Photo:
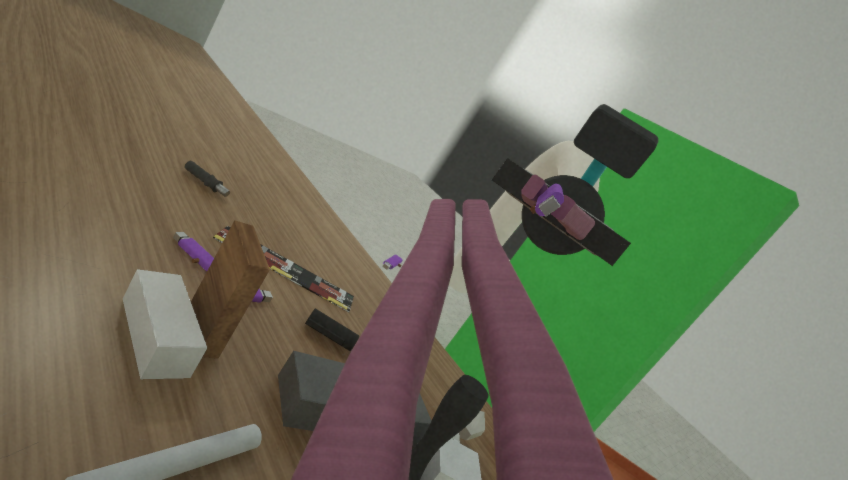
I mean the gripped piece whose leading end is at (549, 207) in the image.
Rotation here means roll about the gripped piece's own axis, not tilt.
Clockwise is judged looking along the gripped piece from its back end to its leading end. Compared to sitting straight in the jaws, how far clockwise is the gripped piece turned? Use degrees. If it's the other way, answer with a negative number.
-18
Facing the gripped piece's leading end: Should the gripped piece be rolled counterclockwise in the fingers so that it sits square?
yes
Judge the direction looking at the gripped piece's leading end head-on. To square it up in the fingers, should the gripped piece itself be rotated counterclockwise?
yes
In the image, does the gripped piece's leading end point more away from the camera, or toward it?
toward
